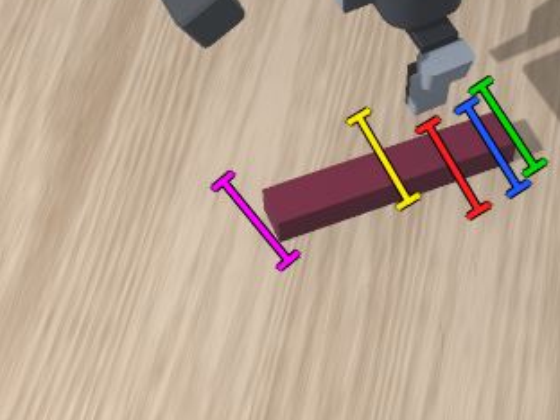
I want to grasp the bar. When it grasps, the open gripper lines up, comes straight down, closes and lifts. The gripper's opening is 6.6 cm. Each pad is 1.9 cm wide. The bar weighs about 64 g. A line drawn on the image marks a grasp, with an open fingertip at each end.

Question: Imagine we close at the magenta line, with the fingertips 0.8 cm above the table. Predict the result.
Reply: It slips out as the fingers close.
